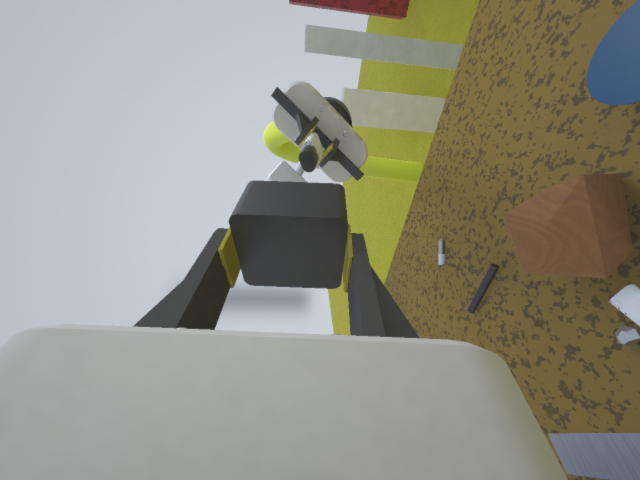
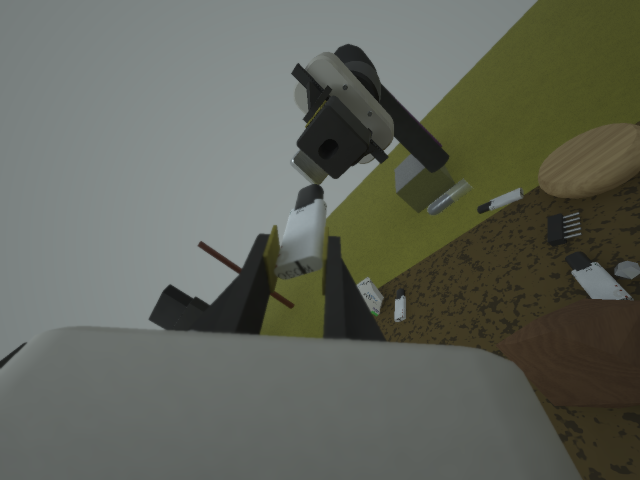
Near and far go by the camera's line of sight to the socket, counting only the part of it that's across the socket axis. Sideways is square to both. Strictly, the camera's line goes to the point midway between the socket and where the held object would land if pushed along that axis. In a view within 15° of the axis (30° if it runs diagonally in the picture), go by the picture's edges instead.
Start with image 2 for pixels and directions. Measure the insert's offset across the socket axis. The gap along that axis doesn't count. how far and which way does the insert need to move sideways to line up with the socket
1.3 mm left
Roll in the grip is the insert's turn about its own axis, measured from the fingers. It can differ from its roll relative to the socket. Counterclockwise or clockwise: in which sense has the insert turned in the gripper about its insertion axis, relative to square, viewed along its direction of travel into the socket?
Counterclockwise
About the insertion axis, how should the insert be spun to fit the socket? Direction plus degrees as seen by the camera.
CCW 24°
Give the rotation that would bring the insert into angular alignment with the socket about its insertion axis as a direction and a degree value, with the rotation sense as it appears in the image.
anticlockwise 24 deg
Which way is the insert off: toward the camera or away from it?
Toward the camera, 1.8 mm.
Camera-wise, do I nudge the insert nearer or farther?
farther
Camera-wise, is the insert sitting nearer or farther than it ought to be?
nearer
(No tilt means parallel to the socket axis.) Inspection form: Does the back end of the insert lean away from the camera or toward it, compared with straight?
The back end leans 7° toward the camera.
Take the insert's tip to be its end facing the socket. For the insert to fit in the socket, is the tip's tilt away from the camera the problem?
Yes
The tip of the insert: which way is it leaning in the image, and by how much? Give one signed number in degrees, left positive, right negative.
7°
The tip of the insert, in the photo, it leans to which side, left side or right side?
left
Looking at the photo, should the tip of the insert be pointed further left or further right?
It should be pointed further right.
